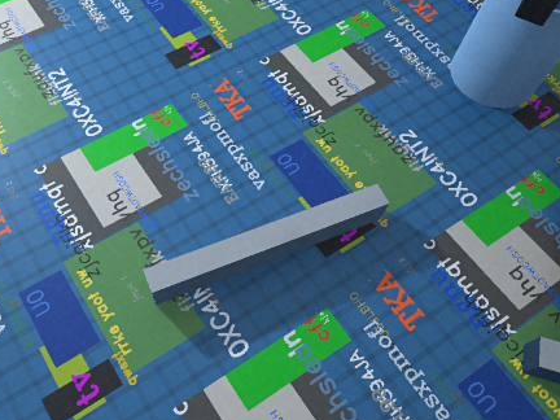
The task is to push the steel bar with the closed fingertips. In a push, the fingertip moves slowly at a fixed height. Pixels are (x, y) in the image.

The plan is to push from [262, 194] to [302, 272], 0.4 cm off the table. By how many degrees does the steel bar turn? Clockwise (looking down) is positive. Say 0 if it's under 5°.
29
